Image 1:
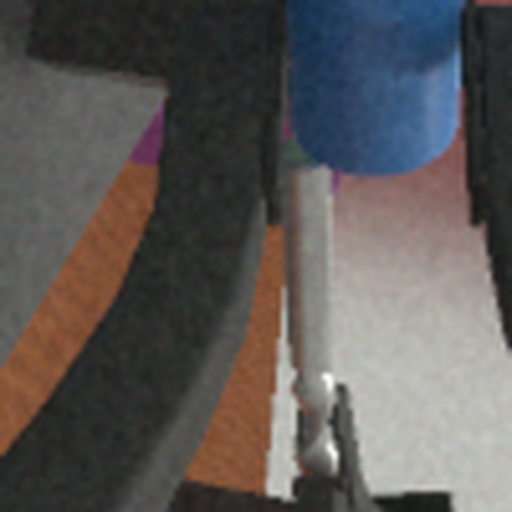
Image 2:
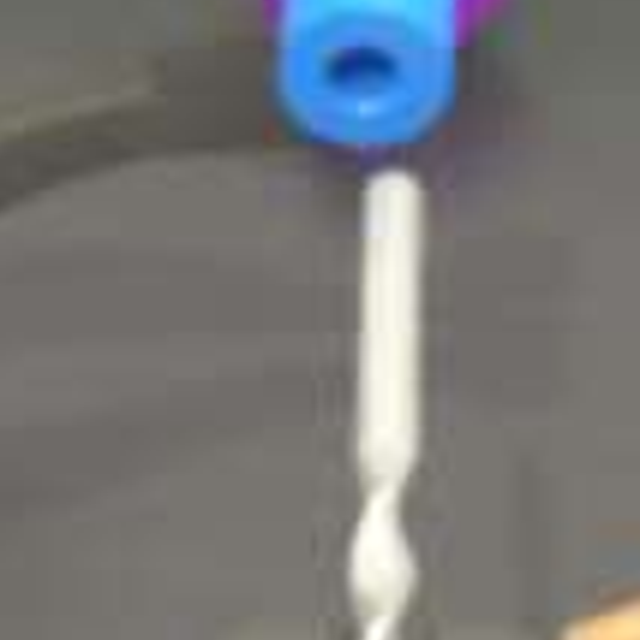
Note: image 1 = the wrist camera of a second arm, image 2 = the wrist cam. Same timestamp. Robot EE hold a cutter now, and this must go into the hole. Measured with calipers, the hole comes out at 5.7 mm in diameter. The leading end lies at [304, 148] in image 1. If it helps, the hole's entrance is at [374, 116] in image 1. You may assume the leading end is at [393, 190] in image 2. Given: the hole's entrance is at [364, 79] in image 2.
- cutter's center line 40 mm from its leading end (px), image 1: [313, 434]
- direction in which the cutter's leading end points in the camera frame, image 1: [0.00, -0.80, -0.60]
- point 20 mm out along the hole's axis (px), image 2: [355, 253]
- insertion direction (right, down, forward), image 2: [0.04, -0.79, 0.62]
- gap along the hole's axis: 6.4 mm
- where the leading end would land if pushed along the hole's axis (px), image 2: [395, 137]
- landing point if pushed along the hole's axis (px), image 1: [303, 93]
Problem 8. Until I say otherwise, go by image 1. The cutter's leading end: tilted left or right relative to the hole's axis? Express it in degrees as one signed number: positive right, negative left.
0
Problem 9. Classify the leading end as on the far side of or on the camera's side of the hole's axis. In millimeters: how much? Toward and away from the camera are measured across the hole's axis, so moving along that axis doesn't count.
far side, 2.9 mm
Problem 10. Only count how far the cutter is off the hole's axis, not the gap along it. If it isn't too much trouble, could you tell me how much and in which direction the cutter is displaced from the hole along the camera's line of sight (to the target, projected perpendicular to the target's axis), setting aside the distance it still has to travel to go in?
2.9 mm away from the camera
